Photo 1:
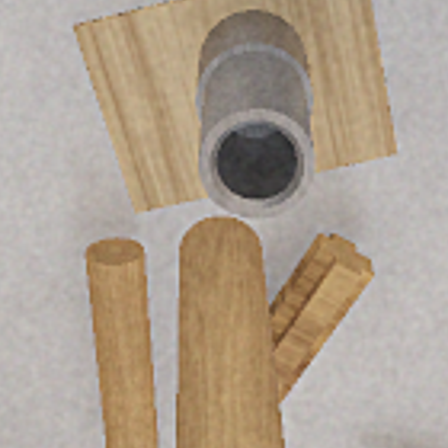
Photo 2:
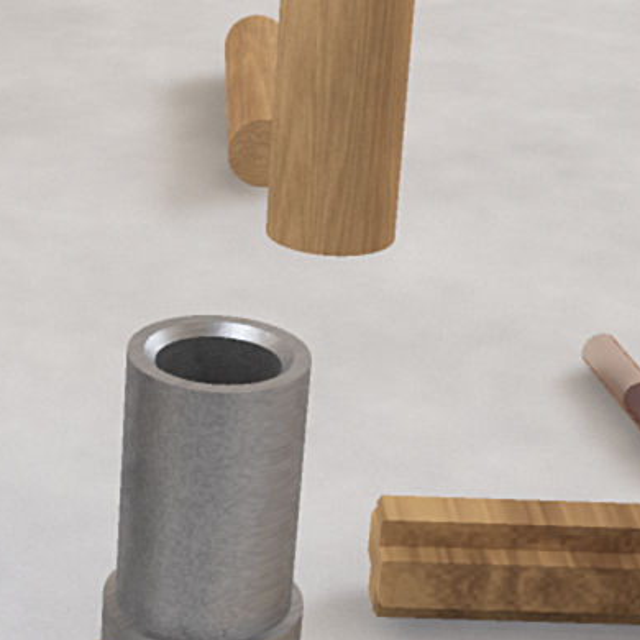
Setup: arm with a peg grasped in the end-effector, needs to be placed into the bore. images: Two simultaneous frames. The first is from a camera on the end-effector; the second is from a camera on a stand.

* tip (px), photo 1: (220, 253)
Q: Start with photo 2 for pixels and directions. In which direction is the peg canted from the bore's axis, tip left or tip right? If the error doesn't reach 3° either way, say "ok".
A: ok
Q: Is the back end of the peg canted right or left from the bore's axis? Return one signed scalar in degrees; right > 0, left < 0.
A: -1
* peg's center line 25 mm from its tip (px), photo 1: (223, 309)
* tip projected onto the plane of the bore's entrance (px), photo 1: (221, 213)
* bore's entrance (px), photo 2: (219, 352)
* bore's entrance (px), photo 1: (256, 165)
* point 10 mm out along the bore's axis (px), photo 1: (257, 182)
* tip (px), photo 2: (330, 233)
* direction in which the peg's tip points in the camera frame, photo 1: [-0.05, -0.58, 0.81]
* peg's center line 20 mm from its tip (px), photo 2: (339, 106)
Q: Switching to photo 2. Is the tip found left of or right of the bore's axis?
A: right
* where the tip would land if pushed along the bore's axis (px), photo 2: (319, 359)
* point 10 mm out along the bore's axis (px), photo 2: (223, 293)
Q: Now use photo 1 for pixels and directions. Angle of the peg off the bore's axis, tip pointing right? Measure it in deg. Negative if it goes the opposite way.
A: -2
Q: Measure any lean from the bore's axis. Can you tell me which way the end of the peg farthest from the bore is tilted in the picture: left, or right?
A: Right
